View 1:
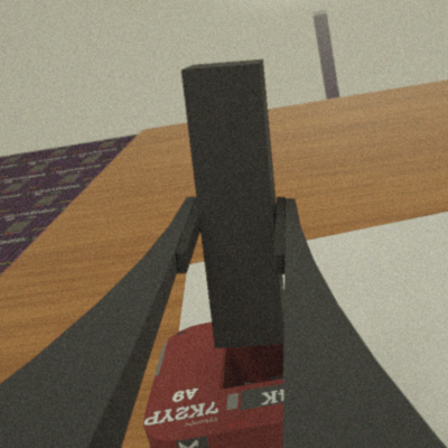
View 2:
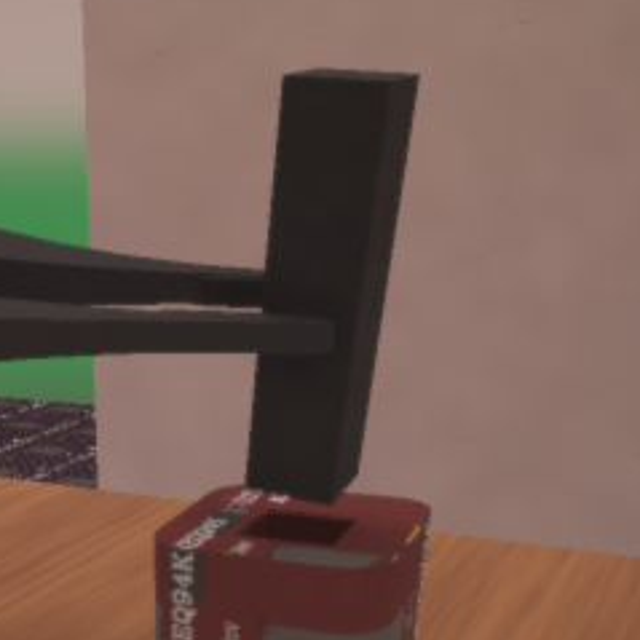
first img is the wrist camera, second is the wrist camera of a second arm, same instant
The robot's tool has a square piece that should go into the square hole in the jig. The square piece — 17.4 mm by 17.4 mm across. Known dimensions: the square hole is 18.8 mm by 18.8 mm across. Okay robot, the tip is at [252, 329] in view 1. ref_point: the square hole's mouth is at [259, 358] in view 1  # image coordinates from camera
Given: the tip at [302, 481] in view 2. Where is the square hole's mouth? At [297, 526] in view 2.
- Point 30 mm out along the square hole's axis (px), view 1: [236, 257]
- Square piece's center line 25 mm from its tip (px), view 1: [242, 238]
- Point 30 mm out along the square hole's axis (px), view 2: [306, 369]
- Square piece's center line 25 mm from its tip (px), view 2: [318, 350]
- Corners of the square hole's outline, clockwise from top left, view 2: [237, 534], [267, 509], [355, 518], [331, 544]
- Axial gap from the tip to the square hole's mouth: 8.9 mm
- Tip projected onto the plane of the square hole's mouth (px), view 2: [299, 526]
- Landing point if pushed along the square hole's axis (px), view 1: [258, 358]

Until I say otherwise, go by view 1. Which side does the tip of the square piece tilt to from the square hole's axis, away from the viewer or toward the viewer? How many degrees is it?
Toward, 4 degrees

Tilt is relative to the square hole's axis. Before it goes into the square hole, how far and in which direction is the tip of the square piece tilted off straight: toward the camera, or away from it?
4° toward the camera

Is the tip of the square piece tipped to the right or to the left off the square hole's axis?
Left

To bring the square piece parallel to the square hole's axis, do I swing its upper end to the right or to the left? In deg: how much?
Left, 6 degrees

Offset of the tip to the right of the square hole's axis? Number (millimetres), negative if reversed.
-0.1
